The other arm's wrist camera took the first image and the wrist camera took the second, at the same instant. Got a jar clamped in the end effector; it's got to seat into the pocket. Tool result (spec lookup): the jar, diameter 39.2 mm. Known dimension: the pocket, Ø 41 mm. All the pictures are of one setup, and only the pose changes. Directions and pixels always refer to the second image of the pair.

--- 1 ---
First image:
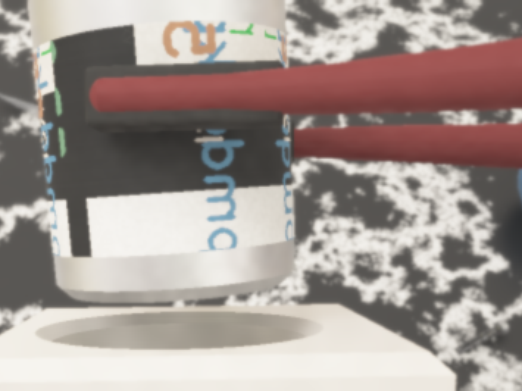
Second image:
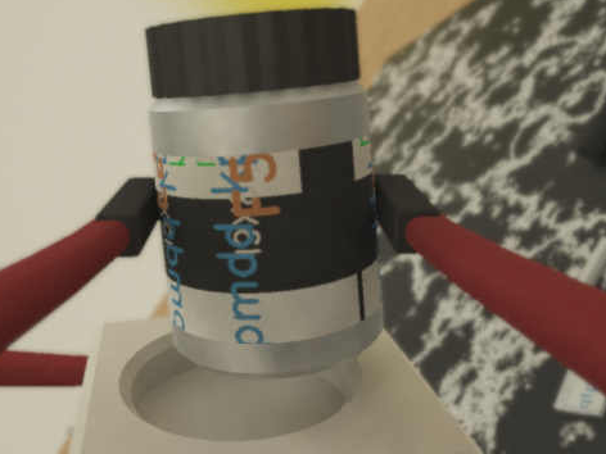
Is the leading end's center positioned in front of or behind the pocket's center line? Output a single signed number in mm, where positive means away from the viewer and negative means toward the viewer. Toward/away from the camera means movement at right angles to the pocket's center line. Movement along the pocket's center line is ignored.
1.4
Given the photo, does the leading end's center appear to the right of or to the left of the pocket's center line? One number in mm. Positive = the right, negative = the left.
7.3
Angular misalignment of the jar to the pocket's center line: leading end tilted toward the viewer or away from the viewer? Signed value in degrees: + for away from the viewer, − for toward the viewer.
-2.5
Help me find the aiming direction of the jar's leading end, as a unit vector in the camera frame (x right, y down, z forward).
[0.09, 0.99, 0.12]
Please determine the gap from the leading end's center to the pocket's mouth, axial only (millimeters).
5.9 mm

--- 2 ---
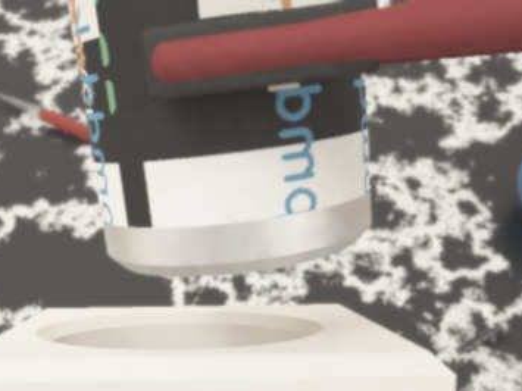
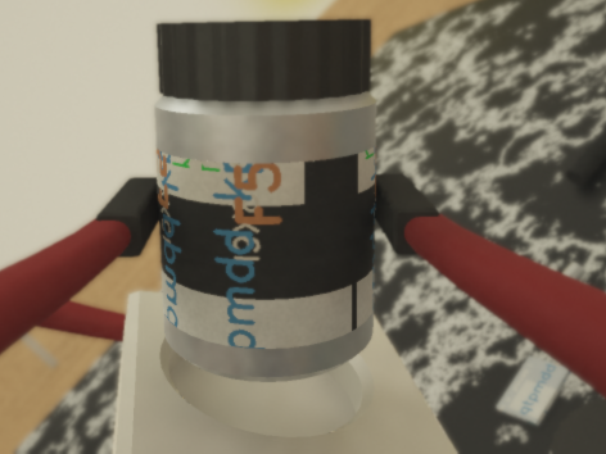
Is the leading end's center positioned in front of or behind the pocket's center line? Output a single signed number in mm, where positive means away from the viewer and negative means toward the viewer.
-9.8
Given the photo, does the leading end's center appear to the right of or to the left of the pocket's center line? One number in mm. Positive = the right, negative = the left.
-0.8
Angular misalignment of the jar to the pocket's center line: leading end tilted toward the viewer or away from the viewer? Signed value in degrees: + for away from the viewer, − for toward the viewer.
-3.4
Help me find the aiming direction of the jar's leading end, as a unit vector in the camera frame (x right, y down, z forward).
[0.02, 0.98, 0.18]
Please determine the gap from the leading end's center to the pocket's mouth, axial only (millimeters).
12.4 mm

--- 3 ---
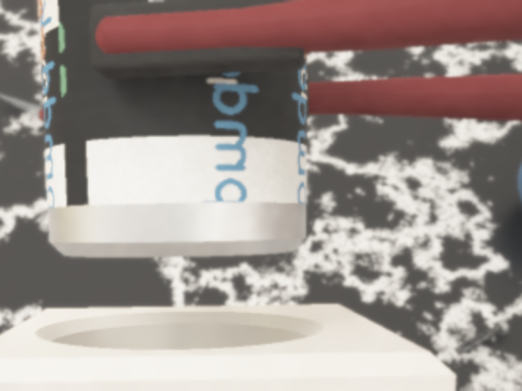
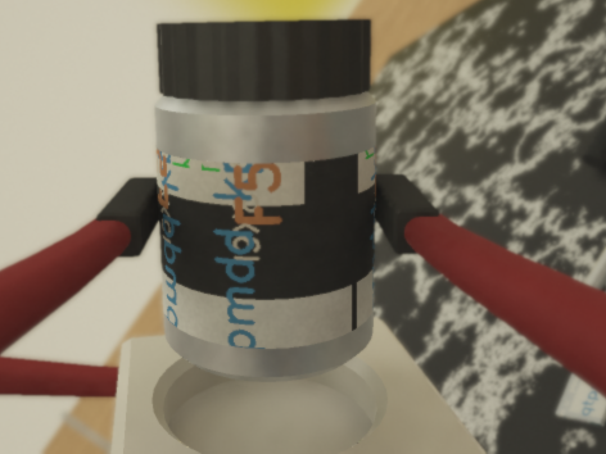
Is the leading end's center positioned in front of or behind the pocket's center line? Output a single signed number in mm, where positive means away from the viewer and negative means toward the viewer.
0.0
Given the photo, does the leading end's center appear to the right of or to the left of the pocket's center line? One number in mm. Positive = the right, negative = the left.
0.0
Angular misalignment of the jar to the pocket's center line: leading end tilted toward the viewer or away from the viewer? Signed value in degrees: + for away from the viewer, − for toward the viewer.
0.0
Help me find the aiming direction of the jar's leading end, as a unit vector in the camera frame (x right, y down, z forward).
[0.02, 0.98, 0.18]
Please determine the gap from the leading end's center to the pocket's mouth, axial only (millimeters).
11.7 mm

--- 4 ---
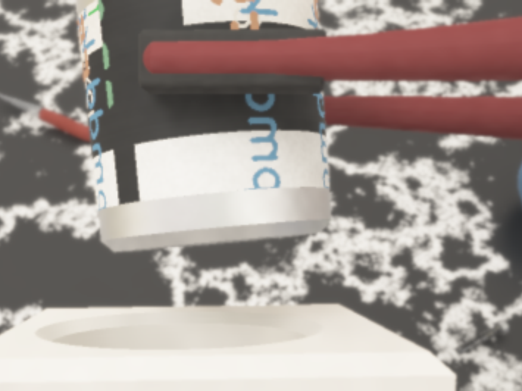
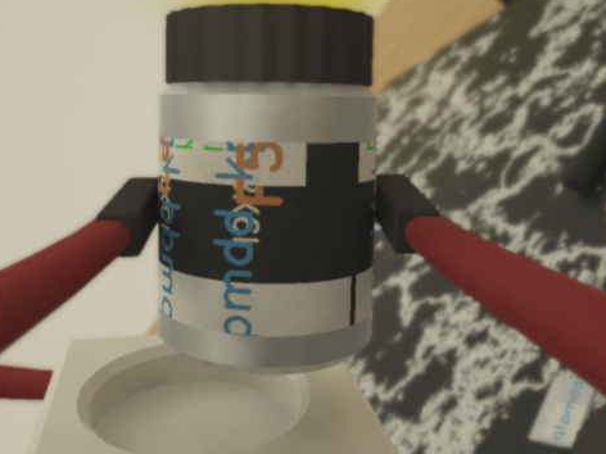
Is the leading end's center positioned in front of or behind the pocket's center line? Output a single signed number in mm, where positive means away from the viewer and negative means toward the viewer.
-5.2
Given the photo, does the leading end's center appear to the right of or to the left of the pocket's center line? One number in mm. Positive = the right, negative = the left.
13.1
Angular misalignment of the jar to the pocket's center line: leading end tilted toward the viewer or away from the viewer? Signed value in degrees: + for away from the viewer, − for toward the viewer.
-4.5
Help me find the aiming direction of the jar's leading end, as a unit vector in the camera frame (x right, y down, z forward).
[-0.02, 1.00, 0.06]
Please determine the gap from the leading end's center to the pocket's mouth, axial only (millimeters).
12.8 mm

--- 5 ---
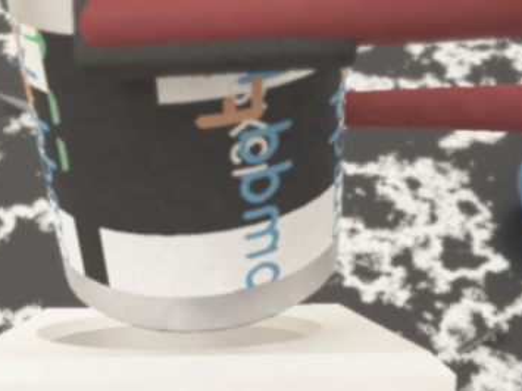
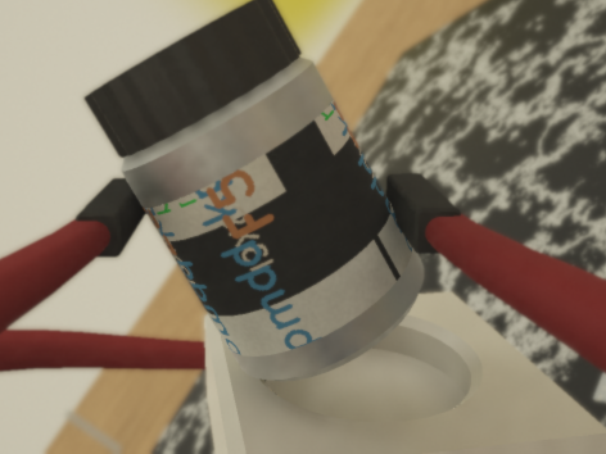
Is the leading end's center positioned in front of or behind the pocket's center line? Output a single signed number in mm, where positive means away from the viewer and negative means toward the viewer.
-5.5
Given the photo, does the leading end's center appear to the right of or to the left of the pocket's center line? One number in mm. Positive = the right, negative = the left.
-5.9
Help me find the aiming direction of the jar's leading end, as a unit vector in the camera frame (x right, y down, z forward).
[0.49, 0.86, 0.15]
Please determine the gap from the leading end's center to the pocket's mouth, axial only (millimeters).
10.4 mm
